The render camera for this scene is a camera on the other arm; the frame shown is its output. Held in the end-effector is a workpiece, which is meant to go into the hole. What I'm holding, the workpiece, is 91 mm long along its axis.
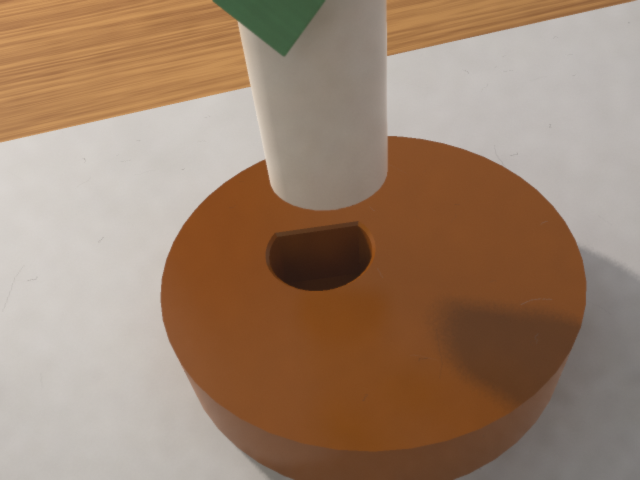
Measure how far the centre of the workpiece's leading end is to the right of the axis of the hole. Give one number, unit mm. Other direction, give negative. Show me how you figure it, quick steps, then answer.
Tip at (328, 175), hole at (320, 249)
Gap along the axis ≈ 25.5 mm
Pushed straight in, it lands at (335, 247)
Its miss has a component of 16.0 px right
Scale that way ≈ 3.55 px/mm
Offset = 16.0 / 3.55 = 4.5 mm
So: +4.5

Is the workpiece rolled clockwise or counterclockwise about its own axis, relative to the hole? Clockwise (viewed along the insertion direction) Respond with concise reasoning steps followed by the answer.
Across its tip, its midline runs from (277, 171) to (381, 179)
Matched to the hole, that would run from (275, 182) to (381, 167)
So it's rolled about 20° clockwise
So: clockwise
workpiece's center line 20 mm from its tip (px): (321, 103)
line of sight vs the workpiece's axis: 53°
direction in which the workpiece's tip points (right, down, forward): [0.09, 0.71, 0.70]
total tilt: 0°
